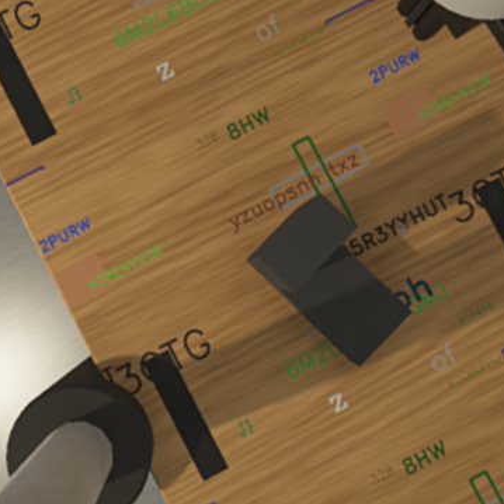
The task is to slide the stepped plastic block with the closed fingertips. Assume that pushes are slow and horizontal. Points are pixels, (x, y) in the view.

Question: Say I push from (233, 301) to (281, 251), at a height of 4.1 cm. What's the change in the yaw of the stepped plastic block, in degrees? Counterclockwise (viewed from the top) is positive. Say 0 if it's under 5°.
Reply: -18
